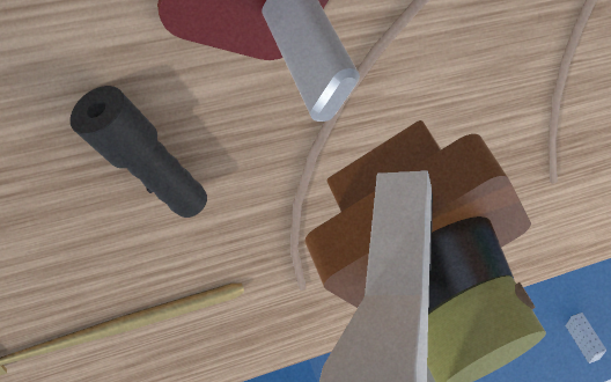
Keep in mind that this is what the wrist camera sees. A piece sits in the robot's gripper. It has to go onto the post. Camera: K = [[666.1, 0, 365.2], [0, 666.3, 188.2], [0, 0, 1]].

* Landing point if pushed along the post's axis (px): (352, 102)
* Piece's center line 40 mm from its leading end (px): (467, 316)

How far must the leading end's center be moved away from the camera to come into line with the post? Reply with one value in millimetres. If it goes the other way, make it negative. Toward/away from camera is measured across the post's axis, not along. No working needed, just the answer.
-3.4
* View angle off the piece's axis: 57 degrees
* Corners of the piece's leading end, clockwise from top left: (324, 179), (420, 117), (440, 148), (351, 203)
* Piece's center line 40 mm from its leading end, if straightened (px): (464, 314)
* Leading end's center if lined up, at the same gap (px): (368, 161)

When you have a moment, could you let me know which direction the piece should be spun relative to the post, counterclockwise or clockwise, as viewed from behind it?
Counterclockwise

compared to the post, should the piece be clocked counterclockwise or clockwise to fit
counterclockwise
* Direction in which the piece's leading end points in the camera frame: [-0.39, -0.76, 0.52]

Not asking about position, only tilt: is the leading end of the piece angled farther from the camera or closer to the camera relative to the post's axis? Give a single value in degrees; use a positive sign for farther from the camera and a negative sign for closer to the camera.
-3

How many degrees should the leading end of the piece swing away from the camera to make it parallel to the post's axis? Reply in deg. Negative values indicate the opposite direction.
3
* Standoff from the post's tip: 20.4 mm
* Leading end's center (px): (384, 163)
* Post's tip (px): (336, 99)

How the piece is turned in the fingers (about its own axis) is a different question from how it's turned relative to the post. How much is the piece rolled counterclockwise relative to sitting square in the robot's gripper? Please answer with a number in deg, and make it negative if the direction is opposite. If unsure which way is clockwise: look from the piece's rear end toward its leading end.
13

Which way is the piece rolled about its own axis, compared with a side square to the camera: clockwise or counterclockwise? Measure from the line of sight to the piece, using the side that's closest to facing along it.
Counterclockwise
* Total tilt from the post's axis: 3 degrees
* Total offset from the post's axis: 4.5 mm
